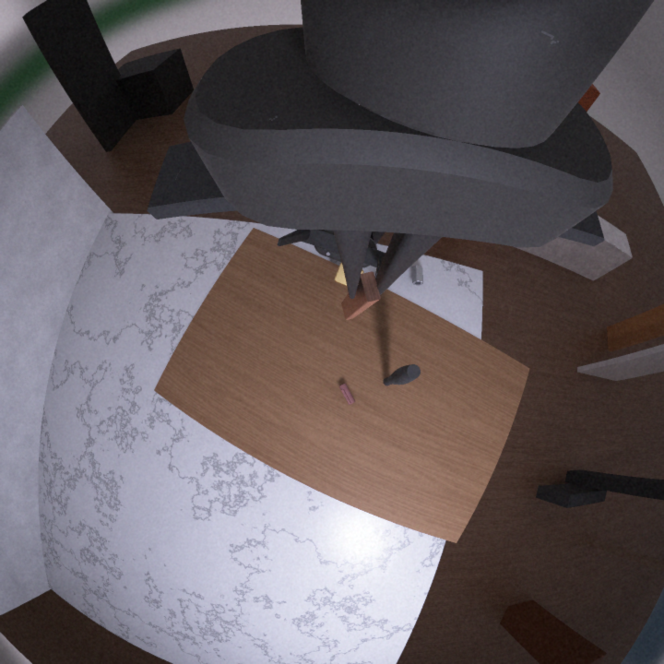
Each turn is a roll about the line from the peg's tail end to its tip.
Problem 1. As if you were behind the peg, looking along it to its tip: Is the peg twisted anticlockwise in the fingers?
Yes
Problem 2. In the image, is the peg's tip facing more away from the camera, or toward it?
Away
